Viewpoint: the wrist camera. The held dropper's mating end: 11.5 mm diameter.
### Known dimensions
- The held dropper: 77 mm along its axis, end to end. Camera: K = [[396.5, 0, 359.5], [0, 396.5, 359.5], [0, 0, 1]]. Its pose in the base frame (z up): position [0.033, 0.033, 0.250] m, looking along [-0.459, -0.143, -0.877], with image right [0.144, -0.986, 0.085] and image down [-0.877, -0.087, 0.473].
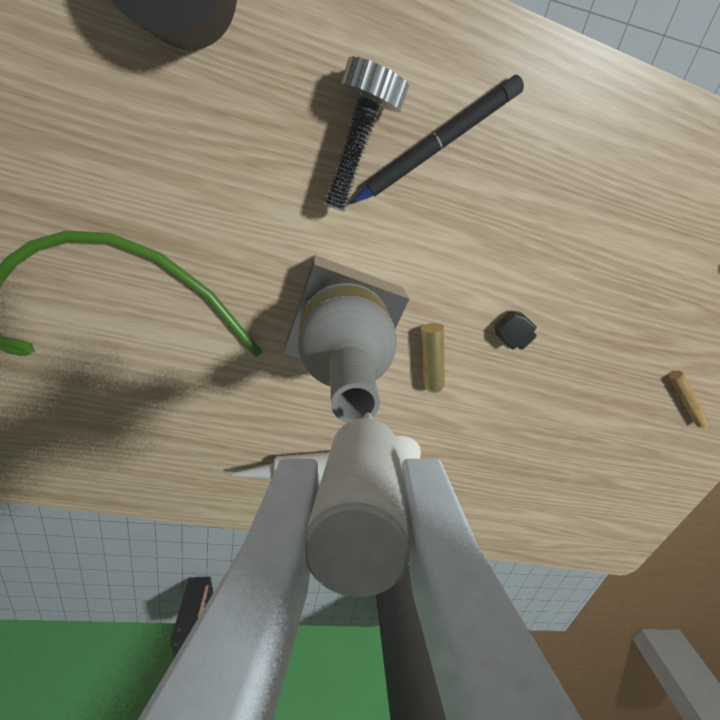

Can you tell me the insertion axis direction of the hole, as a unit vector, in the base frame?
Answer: [0.00, 0.00, -1.00]

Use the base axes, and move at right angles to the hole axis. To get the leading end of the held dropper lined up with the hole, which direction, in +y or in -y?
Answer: +y

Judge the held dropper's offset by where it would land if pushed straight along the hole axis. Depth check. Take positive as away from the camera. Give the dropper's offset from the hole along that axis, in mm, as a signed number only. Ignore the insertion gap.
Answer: +1

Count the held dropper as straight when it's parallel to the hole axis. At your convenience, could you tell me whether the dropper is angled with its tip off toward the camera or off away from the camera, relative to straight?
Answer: Away

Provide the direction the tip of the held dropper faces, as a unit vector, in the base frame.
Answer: [-0.27, -0.17, -0.95]

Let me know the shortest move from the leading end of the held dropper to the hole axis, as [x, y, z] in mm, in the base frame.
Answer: [-0.4, 4.2, 0.0]

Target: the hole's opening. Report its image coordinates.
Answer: (355,404)

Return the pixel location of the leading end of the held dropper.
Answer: (368,415)

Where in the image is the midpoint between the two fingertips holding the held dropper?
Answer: (360,483)

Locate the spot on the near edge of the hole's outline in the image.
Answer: (353,388)

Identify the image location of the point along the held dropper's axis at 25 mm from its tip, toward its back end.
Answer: (365,442)

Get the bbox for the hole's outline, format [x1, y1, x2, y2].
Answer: [336, 387, 374, 419]

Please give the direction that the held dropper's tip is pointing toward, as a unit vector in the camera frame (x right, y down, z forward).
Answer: [0.05, -0.20, 0.98]

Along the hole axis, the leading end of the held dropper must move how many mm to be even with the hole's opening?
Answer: 8 mm

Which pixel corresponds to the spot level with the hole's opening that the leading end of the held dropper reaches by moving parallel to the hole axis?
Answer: (366,404)

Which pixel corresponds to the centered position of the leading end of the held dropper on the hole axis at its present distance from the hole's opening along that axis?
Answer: (357,415)
